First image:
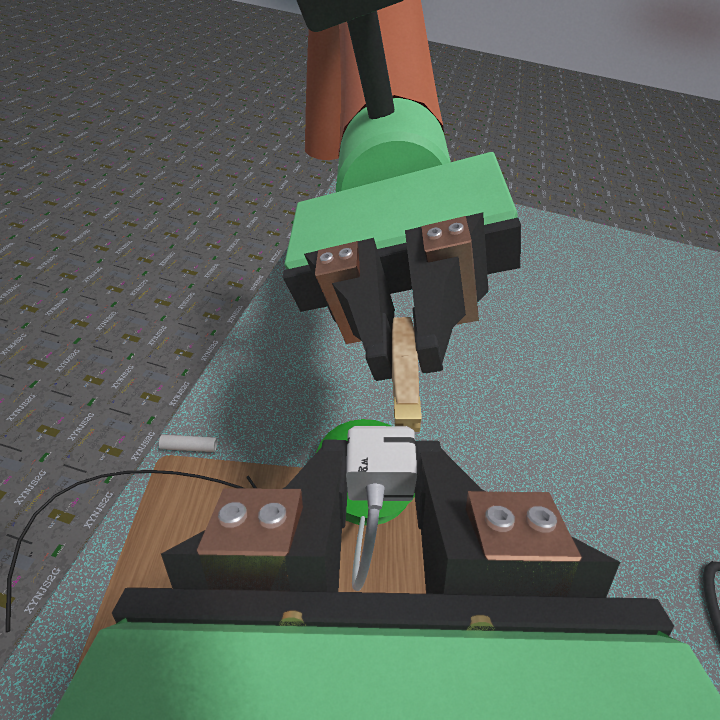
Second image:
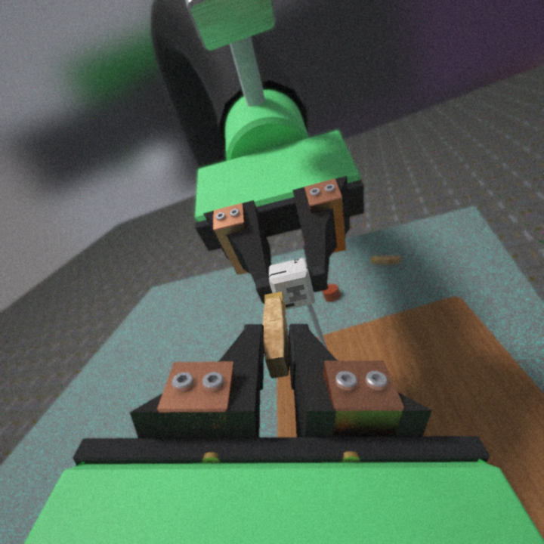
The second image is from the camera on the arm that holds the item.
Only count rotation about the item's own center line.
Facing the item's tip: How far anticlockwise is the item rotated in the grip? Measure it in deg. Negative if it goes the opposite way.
-13
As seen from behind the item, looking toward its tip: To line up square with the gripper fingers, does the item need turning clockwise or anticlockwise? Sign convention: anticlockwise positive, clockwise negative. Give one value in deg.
-13
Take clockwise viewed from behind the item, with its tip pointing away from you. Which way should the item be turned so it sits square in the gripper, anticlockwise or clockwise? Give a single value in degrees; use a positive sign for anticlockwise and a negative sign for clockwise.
-13
